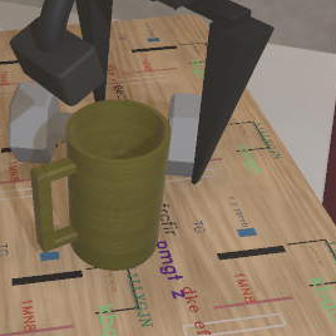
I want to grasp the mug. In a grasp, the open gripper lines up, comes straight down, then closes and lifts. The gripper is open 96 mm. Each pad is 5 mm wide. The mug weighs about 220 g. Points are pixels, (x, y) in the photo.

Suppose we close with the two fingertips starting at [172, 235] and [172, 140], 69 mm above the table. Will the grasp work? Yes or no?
No
